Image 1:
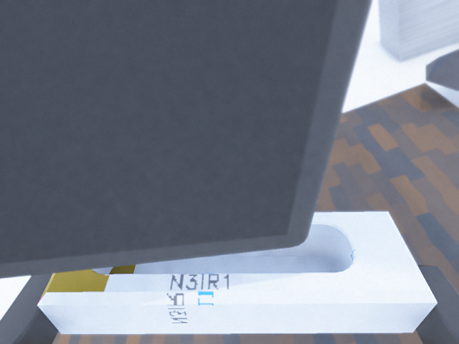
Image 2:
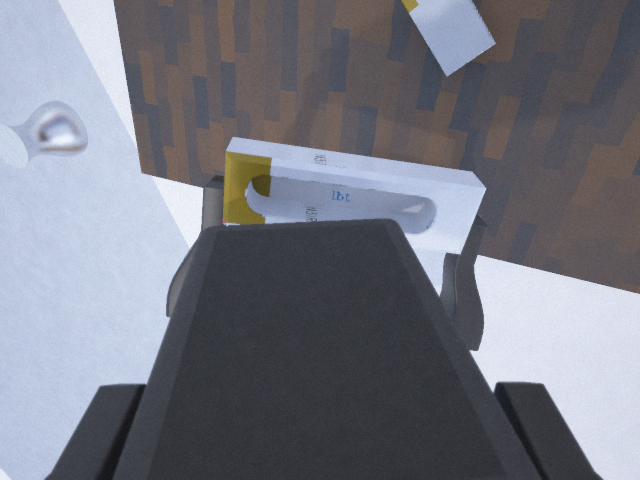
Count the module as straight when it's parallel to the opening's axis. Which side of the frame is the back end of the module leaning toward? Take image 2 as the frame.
Right
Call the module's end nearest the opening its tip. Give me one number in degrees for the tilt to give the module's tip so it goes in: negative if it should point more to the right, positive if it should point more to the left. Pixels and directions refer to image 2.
-4°
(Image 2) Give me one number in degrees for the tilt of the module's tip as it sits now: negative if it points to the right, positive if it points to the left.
+4°
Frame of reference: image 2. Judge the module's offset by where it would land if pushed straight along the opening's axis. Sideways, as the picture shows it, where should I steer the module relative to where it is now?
Further right
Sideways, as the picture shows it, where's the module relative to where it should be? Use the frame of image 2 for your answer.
Too far left
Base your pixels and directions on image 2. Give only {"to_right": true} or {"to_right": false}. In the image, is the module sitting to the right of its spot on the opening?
{"to_right": false}
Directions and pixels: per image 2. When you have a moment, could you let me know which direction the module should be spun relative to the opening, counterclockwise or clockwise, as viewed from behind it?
Clockwise
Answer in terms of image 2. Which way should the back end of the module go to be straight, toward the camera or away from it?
Away from the camera, by 3°.
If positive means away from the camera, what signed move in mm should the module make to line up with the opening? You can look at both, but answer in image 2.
-4.6 mm
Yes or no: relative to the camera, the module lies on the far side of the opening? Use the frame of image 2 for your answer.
Yes
